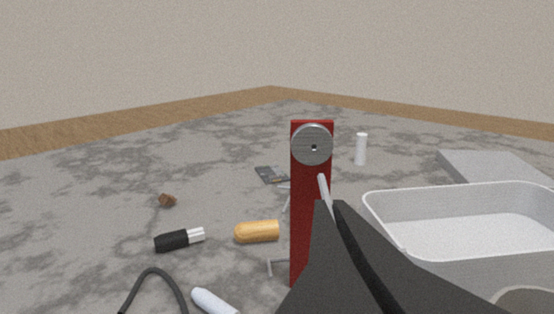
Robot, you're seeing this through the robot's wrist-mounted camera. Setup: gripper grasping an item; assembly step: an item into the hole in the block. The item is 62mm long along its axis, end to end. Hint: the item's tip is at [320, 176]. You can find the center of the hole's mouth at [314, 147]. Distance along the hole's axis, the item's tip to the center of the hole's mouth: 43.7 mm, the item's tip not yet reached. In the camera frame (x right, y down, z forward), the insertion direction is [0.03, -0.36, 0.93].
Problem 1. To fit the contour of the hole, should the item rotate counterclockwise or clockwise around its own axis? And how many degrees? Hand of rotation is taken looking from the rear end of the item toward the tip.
Hard to tell from this view: probably between 7° clockwise and 34° counterclockwise. I'd look again from closer, or from another side.
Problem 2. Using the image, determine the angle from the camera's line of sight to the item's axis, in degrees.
25
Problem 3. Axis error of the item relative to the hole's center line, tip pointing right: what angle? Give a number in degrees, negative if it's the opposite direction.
0
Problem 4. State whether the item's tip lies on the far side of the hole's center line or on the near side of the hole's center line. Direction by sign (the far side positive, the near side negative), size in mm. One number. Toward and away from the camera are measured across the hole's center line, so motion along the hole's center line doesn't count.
0.1
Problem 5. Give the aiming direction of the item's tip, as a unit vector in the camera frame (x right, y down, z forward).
[0.03, -0.36, 0.93]
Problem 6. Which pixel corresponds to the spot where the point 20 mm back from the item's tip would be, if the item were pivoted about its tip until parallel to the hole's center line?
[325, 195]
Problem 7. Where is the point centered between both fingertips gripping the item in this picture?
[328, 204]
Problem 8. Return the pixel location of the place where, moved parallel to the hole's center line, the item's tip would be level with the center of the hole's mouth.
[314, 147]
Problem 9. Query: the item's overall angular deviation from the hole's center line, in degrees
0
